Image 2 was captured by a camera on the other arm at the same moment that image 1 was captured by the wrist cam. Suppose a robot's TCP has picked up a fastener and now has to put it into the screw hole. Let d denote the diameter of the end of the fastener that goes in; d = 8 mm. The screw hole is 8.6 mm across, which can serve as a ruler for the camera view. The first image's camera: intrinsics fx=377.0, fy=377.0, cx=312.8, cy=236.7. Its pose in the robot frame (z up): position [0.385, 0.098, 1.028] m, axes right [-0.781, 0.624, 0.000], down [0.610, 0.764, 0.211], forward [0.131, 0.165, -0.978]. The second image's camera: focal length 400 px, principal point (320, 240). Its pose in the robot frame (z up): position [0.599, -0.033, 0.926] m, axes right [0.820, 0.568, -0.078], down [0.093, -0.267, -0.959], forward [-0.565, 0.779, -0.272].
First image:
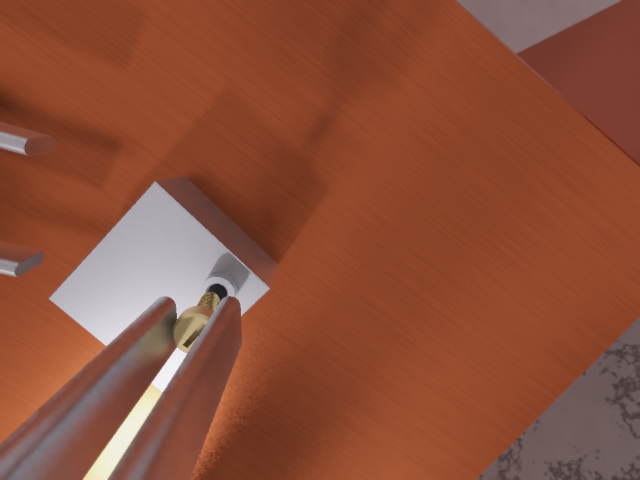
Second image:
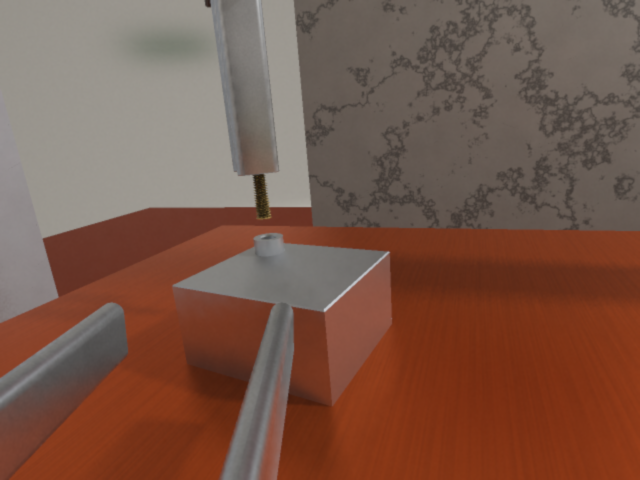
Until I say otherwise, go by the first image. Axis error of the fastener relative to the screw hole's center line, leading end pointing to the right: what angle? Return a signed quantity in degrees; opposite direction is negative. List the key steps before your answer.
Leading end at (210, 300)
30 mm back along its center line: (195, 334)
If it were straight, that would be at (186, 334)
The difference has a component of 8.5 px to the right
At about 2.98 px/mm, that's 8.5 / 2.98 = 2.9 mm
Its tail end leans asin(2.9 / 30) = 6° that way, so its leading end points to the left
=> -6
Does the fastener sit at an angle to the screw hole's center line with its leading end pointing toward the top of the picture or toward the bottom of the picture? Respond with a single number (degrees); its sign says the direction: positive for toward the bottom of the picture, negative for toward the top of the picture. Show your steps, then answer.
Leading end at (210, 300)
30 mm back along its center line: (195, 334)
If it were straight, that would be at (186, 334)
The difference has a component of 0.4 px toward the bottom of the picture
At about 2.76 px/mm, that's 0.4 / 2.76 = 0.1 mm
Its tail end leans asin(0.1 / 30) = 0° that way
=> 0
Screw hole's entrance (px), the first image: (216, 293)
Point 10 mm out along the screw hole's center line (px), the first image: (210, 302)
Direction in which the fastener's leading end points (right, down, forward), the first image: [-0.09, -0.21, 0.97]
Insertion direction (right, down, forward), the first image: [0.00, -0.21, 0.98]
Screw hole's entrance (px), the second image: (268, 236)
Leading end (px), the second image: (264, 218)
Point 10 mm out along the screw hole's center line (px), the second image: (265, 218)
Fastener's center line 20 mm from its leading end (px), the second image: (259, 179)
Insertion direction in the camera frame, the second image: [0.08, 0.96, 0.27]
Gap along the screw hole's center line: 10.3 mm
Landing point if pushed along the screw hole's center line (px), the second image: (266, 237)
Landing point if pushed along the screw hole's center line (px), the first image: (216, 291)
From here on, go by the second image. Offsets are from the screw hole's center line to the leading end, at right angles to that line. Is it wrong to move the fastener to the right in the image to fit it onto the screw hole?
No
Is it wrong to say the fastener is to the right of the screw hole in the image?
Yes
